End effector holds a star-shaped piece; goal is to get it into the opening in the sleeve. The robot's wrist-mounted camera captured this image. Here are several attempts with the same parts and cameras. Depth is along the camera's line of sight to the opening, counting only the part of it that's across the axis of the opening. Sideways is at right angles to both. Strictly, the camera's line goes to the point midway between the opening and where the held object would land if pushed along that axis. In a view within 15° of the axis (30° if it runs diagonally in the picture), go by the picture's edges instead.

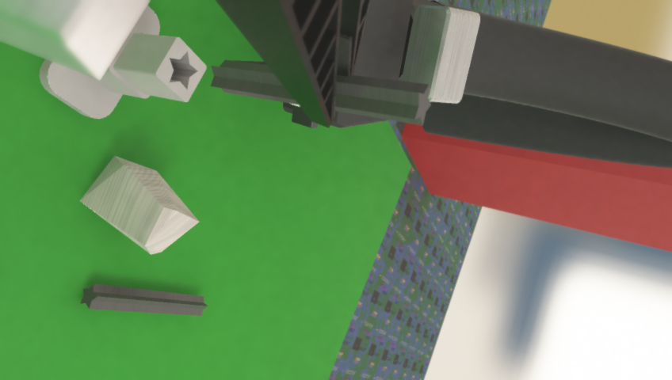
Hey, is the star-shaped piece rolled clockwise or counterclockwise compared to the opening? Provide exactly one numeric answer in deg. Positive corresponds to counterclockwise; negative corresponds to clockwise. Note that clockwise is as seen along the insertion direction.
0
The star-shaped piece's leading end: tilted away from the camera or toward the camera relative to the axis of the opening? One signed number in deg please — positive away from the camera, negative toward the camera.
0
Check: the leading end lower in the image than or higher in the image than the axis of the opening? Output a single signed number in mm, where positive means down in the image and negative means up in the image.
0.0
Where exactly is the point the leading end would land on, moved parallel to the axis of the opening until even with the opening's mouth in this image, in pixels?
(182, 70)
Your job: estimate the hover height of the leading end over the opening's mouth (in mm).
22.9 mm

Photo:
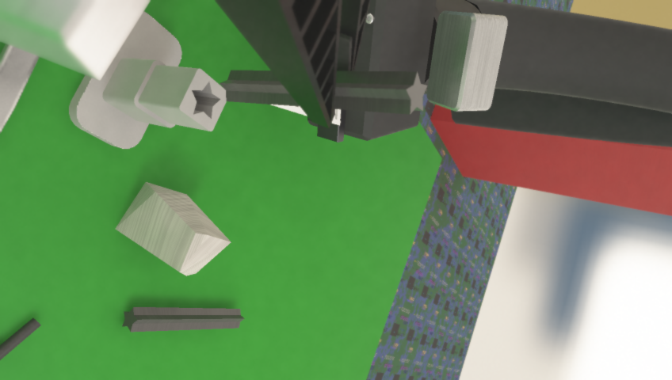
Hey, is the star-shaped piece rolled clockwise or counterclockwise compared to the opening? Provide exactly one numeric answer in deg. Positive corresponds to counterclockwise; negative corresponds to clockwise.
20
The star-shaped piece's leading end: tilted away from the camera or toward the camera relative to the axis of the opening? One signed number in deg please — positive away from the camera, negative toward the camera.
5
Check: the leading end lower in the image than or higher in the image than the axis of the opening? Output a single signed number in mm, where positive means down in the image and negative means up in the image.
-7.4
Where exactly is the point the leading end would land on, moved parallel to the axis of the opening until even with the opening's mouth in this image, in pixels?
(213, 84)
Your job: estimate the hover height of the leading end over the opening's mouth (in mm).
11.6 mm

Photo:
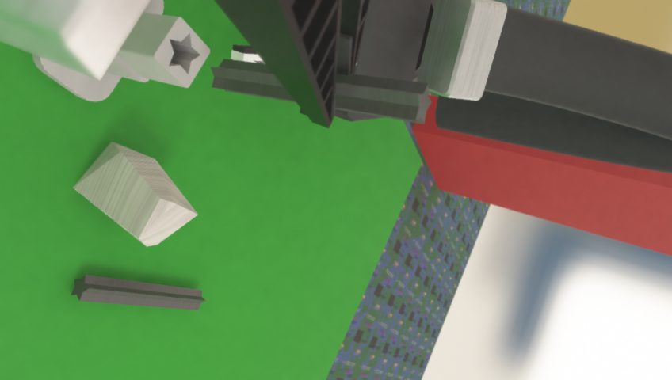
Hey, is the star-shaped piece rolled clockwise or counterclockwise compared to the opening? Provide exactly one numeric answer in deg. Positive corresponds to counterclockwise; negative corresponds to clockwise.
7
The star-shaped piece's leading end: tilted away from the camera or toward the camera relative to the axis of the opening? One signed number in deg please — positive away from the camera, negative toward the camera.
-1
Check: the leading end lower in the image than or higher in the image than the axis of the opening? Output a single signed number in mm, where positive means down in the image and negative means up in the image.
5.7
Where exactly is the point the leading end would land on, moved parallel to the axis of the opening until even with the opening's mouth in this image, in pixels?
(200, 71)
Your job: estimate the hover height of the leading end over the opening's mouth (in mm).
12.1 mm

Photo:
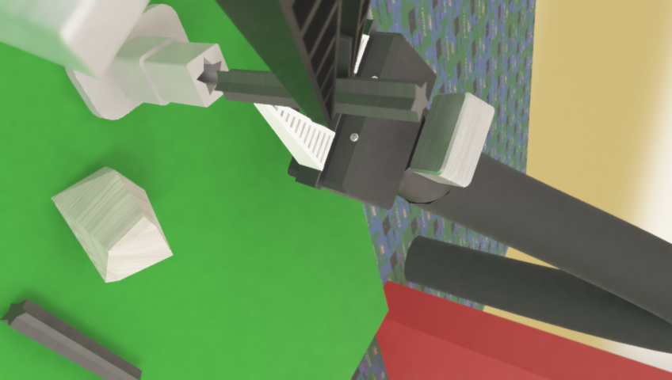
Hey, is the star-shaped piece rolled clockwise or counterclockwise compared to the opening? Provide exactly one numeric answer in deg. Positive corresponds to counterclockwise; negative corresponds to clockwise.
13
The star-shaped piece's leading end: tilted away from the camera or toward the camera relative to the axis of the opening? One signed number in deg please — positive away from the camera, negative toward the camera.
2
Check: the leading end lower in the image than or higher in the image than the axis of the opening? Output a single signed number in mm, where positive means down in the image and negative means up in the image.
2.7
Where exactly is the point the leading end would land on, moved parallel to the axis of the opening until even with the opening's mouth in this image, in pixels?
(205, 81)
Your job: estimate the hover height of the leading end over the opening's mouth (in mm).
12.1 mm

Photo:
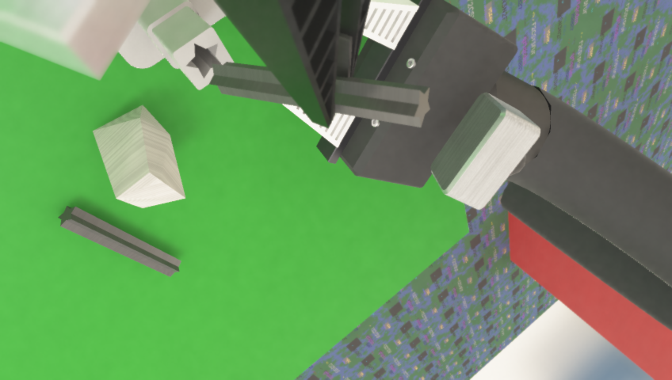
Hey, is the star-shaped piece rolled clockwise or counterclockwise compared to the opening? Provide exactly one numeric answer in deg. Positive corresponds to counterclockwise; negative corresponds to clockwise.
-1
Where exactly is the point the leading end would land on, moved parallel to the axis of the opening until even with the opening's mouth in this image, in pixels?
(206, 62)
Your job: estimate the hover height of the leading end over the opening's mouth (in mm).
14.9 mm

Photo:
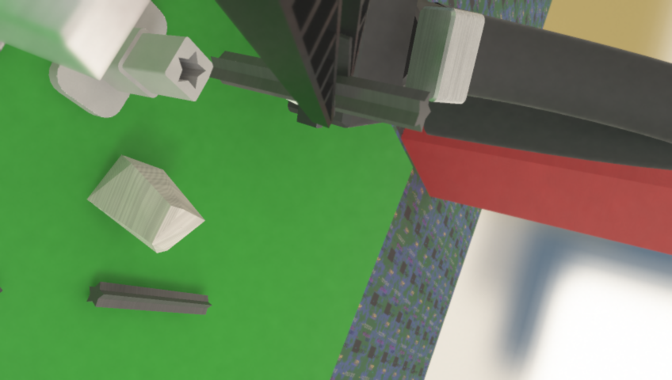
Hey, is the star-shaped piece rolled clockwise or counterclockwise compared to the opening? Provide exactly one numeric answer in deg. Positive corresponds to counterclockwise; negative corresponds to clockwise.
0
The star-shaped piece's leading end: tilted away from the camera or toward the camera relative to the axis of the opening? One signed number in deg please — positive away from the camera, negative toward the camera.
-1
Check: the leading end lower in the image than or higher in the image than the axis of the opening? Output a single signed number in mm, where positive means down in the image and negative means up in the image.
-2.8
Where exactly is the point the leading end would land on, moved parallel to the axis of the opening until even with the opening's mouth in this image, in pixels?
(183, 62)
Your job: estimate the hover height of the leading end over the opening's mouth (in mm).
22.0 mm
